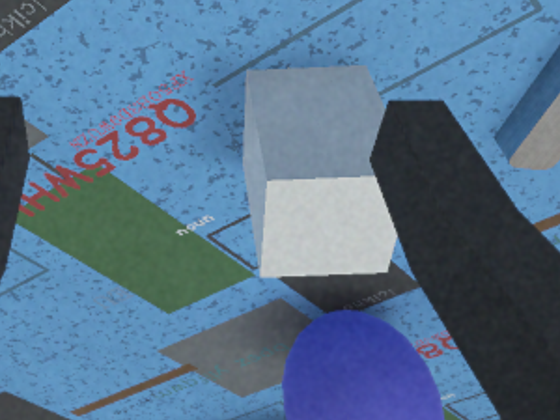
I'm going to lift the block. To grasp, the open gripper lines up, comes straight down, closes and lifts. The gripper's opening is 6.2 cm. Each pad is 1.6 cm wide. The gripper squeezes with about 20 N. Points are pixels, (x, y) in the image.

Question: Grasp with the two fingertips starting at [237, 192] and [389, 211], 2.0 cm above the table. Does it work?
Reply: Yes.
